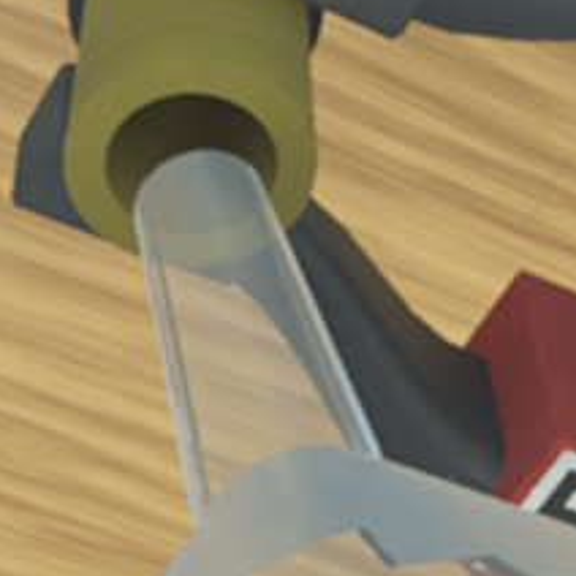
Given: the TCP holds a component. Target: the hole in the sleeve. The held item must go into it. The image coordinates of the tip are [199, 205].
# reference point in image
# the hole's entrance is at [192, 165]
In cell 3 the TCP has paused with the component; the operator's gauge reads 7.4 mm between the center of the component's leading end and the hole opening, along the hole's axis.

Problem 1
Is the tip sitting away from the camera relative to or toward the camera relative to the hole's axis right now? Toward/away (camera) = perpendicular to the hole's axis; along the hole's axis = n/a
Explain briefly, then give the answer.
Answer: Tip at [199, 205], hole at [192, 165]
Gap along the axis ≈ 7.4 mm
Pushed straight in, it lands at [201, 144]
Its miss has a component of 20.9 px toward the camera
Scale that way ≈ 11.87 px/mm
Offset = 20.9 / 11.87 = 1.8 mm
=> Toward

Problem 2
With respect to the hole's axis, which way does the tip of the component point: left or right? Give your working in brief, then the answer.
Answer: Tip at [199, 205]
30 mm back along its center line: [298, 520]
If it were straight, that would be at [191, 534]
The difference has a component of 106.9 px right
At about 19.15 px/mm, that's 106.9 / 19.15 = 5.6 mm
Its rear end leans asin(5.6 / 30) = 11° that way, so its tip points left
=> Left
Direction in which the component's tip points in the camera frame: [-0.33, -0.49, 0.81]
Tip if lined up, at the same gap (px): [190, 226]
